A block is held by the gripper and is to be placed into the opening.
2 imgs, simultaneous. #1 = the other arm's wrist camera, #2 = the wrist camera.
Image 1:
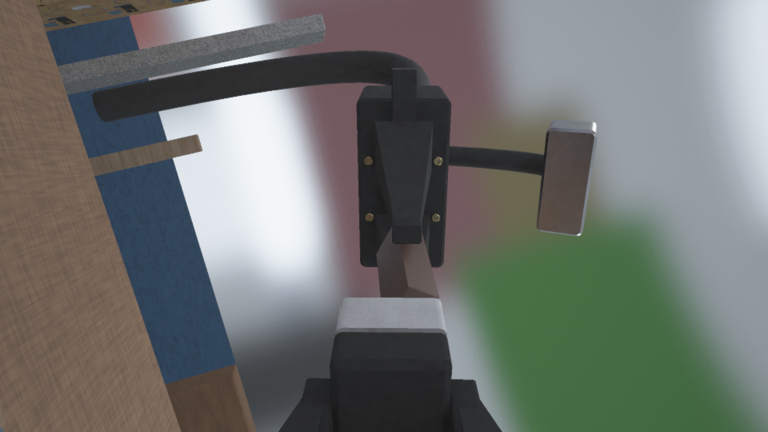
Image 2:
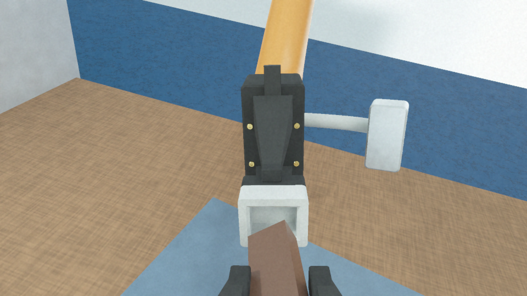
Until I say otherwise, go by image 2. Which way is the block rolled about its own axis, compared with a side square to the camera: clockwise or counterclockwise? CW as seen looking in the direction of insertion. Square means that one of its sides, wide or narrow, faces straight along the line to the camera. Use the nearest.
Counterclockwise
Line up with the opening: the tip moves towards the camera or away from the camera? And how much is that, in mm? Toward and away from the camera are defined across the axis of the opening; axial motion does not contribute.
Away, 6.9 mm
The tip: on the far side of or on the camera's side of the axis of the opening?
Camera's side
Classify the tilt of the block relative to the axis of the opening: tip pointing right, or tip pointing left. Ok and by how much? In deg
Left, 6°
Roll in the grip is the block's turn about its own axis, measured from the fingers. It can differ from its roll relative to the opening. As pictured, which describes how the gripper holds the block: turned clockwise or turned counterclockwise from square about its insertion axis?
It's held turned counterclockwise from square.
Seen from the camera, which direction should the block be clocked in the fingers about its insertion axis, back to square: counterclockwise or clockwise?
clockwise
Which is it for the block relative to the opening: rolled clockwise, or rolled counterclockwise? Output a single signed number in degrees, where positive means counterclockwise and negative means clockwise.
+26
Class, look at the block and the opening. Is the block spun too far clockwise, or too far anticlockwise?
anticlockwise
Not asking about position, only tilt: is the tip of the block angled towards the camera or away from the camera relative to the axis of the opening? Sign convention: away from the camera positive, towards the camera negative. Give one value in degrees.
-4
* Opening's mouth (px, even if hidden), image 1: [390, 348]
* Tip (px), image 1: [411, 312]
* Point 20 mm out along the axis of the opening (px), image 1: [391, 312]
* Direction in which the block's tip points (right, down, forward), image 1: [0.06, 0.46, -0.89]
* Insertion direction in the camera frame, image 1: [-0.02, 0.38, -0.93]
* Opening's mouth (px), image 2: [273, 223]
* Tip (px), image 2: [272, 236]
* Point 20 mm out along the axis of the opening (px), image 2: [273, 248]
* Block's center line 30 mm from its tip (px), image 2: [278, 290]
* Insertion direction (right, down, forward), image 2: [0.04, -0.37, 0.93]
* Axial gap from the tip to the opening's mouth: 20.4 mm
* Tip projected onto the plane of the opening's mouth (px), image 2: [272, 212]
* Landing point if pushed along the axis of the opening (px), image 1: [413, 349]
